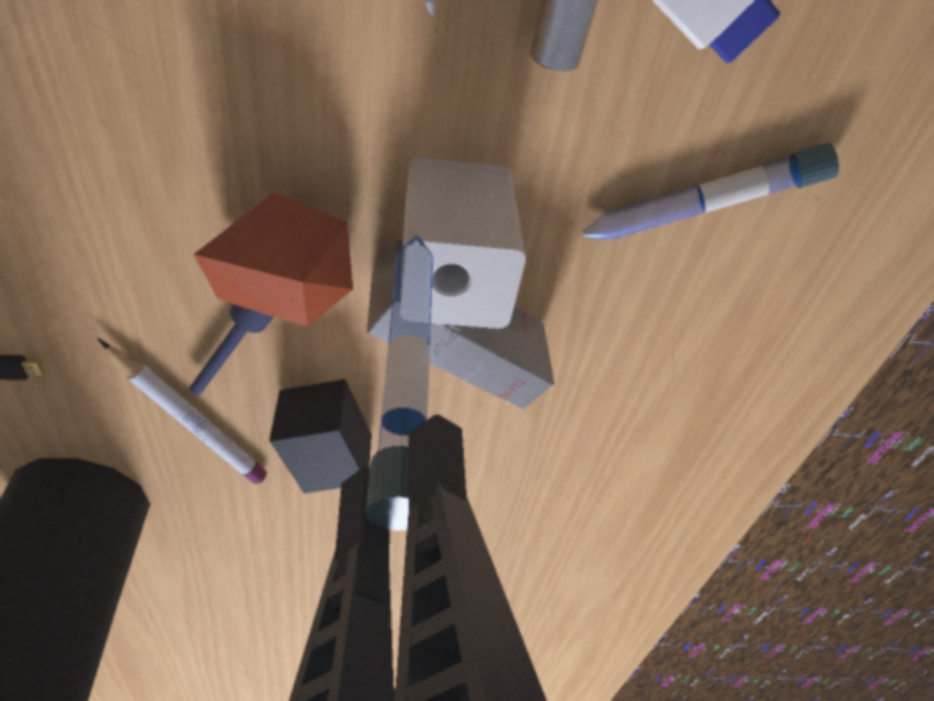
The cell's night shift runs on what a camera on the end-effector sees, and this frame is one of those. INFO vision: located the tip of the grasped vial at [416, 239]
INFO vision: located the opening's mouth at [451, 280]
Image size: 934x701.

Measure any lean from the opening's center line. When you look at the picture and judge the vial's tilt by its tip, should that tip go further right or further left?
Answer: The tip should go further left.

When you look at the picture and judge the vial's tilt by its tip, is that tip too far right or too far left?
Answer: The tip is too far right.

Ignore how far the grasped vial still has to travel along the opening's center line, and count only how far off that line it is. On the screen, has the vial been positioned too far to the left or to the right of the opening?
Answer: It has been positioned too far to the left.

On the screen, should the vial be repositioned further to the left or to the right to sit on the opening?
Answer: It should be repositioned further to the right.

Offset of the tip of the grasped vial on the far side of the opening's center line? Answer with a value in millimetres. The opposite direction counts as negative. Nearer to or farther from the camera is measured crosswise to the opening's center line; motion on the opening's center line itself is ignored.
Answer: -21.3

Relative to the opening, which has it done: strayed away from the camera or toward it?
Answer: toward

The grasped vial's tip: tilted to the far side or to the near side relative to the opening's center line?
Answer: near side

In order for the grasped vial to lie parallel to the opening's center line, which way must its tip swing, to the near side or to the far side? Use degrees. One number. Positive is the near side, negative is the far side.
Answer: -2

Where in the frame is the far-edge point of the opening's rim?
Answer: [451, 294]

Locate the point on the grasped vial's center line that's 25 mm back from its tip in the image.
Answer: [412, 294]

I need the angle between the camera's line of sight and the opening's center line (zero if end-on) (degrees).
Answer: 38

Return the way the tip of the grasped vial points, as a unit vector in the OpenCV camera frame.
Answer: [-0.01, -0.74, 0.68]

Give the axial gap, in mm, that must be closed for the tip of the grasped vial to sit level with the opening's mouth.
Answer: 7.0 mm

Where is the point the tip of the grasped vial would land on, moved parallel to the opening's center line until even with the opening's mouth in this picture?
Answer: [416, 225]
